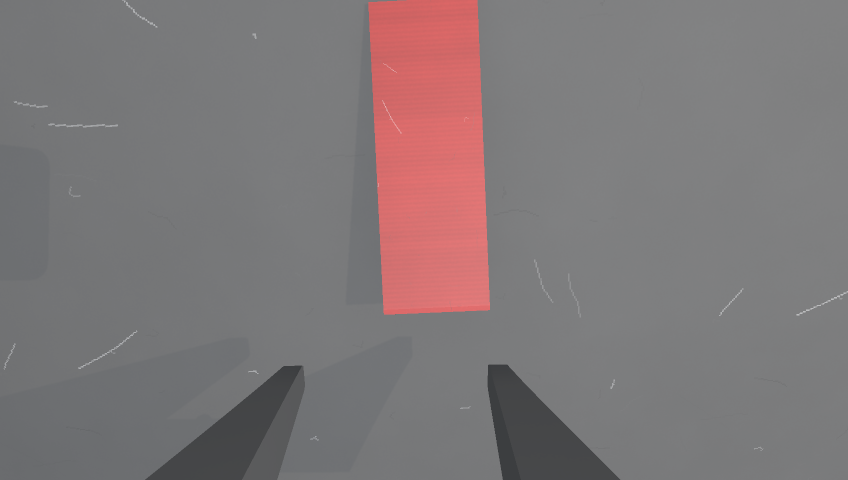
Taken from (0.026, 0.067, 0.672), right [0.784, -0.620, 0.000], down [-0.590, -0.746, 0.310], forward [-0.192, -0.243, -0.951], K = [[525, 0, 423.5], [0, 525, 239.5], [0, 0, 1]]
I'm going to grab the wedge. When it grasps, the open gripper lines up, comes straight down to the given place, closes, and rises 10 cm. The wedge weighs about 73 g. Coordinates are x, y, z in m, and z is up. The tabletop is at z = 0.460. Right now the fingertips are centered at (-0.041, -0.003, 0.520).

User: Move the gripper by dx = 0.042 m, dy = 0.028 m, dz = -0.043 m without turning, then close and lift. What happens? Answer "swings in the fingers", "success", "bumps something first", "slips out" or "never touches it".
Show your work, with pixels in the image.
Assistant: Open fingertips: (360, 204) and (519, 203)
Their height above the table: 0.017 m
Way in: clear.
The fingers overlap it by 0.008 m from their tips.
Width at the pads: 0.039 m
Once gripped, the pads press on it head-on.
Weight: about 73 g
Center of mass: (431, 194), 0.002 m horizontally from the middle of where it's gripped
The pads can hold that.
Answer: success

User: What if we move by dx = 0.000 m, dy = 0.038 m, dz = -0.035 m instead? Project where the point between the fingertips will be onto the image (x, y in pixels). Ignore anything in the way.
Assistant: (337, 256)

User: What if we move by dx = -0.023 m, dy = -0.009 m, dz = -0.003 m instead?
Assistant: (362, 423)

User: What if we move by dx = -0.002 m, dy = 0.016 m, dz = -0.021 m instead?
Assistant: (366, 316)

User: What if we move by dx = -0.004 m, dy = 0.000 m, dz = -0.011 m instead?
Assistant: (388, 364)

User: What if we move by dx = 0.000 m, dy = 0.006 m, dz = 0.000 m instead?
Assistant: (384, 362)

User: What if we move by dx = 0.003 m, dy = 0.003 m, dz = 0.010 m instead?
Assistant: (394, 380)
